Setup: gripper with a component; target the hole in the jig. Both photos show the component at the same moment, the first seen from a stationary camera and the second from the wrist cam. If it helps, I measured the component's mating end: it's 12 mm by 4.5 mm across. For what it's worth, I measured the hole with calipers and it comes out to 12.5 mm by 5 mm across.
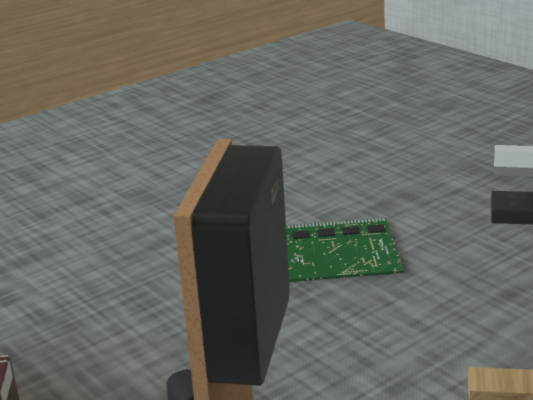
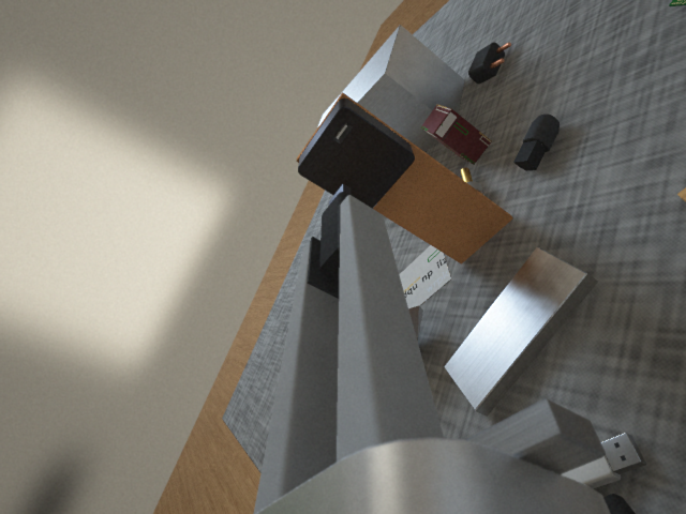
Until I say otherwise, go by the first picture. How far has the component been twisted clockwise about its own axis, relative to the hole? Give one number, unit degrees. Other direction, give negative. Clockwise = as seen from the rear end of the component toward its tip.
0
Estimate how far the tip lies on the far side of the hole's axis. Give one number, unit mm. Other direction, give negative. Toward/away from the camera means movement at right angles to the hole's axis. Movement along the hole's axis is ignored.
-4.4
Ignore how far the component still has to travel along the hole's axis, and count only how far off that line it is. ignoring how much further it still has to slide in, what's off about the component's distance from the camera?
it's too close
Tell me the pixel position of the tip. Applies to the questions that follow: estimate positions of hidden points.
(491, 206)
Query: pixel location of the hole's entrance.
(275, 190)
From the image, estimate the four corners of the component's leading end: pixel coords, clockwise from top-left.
(491, 190), (491, 209), (491, 223), (490, 204)
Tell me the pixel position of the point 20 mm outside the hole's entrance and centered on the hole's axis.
(342, 191)
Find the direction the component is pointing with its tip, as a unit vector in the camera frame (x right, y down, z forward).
[-0.98, -0.03, 0.19]
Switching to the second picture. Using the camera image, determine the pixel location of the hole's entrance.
(342, 133)
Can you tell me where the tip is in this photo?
(339, 195)
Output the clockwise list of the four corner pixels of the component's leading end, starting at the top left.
(343, 183), (351, 188), (336, 206), (328, 201)
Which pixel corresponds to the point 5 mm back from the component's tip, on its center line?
(339, 200)
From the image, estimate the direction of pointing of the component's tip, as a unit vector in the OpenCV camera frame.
[-0.01, -0.62, 0.78]
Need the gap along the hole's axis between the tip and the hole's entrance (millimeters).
62.7 mm
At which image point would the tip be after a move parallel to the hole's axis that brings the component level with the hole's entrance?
(338, 141)
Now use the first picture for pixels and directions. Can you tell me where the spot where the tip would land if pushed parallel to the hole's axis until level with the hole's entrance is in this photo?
(272, 200)
